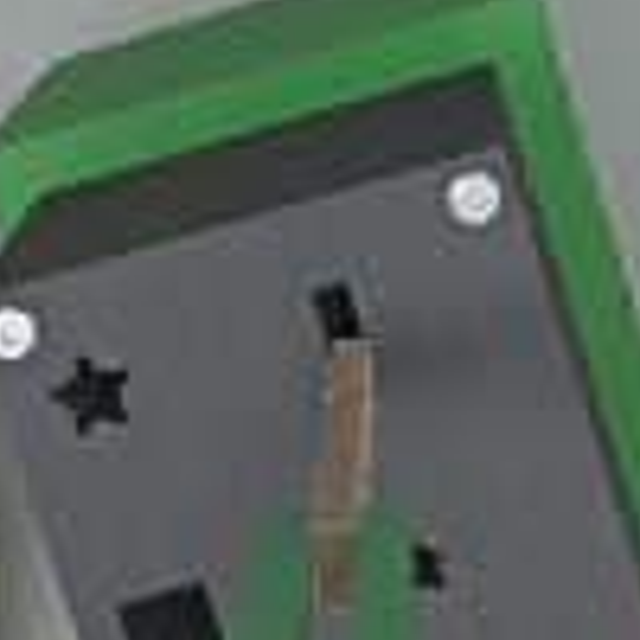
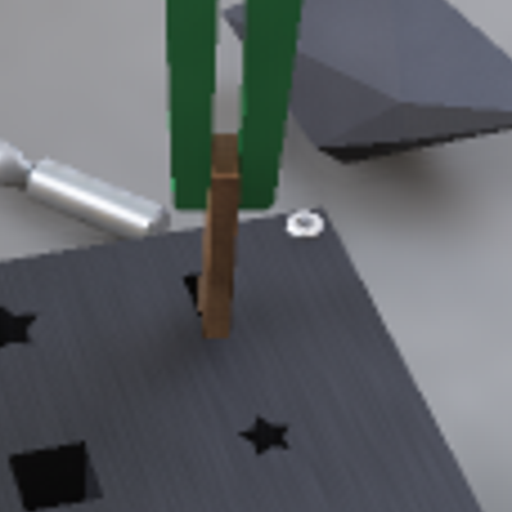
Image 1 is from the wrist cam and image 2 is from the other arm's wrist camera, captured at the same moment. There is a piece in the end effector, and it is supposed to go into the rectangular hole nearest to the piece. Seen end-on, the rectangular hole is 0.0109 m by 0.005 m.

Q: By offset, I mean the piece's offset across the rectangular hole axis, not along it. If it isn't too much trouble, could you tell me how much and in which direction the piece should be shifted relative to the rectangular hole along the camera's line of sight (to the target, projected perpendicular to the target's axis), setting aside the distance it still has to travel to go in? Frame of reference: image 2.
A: 7 mm away from the camera
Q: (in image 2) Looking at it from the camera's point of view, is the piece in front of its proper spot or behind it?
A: front
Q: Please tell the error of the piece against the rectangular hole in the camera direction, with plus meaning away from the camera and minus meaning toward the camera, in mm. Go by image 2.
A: -7 mm
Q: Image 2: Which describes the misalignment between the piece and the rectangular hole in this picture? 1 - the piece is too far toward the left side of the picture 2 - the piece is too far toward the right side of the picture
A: 2
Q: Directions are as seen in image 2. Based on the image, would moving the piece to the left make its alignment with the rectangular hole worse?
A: No
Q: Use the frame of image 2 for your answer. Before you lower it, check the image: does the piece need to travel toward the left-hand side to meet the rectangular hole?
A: Yes
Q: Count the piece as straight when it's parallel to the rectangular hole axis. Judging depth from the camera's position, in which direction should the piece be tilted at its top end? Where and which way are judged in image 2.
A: Away from the camera's position
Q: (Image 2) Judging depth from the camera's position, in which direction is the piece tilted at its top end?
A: Toward the camera's position
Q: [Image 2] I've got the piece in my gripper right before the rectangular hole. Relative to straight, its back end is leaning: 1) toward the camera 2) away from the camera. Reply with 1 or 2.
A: 1
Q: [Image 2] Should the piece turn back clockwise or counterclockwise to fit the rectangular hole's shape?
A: counterclockwise
